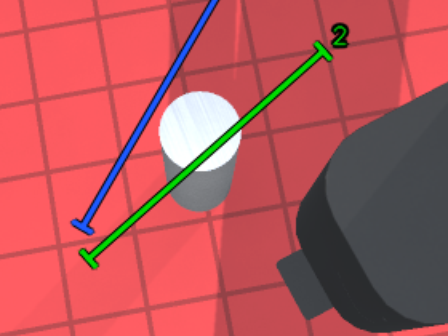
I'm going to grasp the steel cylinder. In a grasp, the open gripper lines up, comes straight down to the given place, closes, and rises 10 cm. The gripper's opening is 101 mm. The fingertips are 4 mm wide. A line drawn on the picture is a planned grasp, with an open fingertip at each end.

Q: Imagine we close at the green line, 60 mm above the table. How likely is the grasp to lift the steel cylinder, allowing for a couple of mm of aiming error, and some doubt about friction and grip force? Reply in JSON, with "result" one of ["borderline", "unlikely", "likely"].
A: {"result": "likely"}
